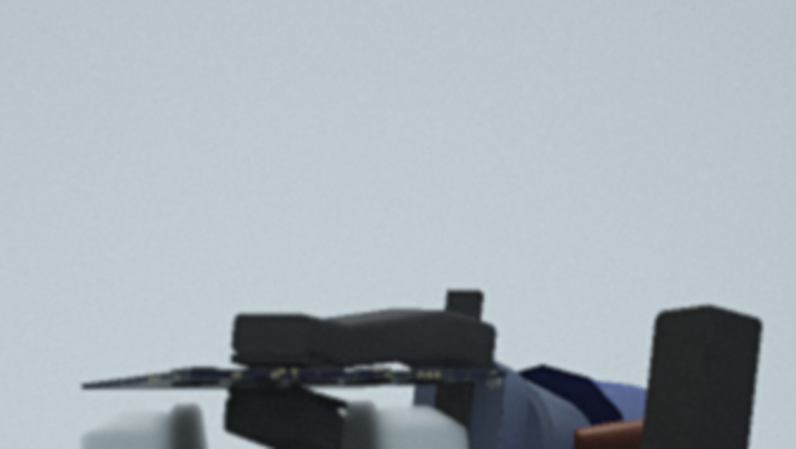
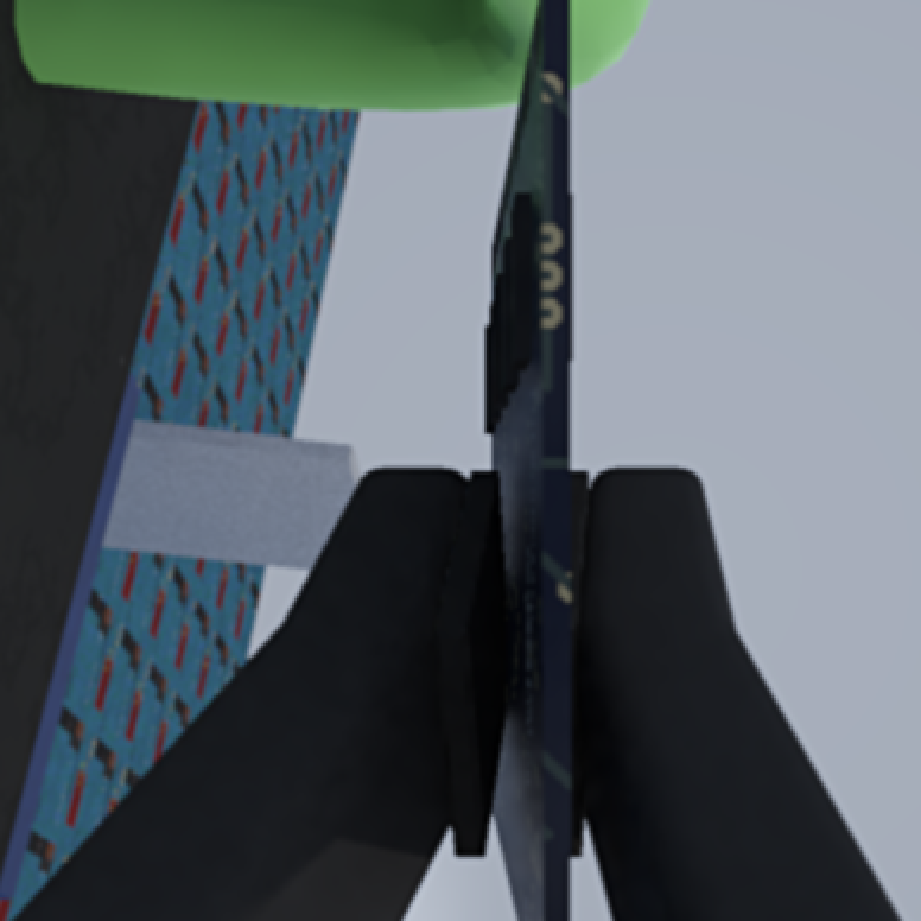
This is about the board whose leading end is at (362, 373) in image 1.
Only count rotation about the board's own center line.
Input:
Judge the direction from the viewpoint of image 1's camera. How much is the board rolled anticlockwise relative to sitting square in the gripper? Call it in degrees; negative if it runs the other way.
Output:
9
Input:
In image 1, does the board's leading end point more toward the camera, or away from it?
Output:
toward
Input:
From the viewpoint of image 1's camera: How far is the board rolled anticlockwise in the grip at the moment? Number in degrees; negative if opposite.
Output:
9
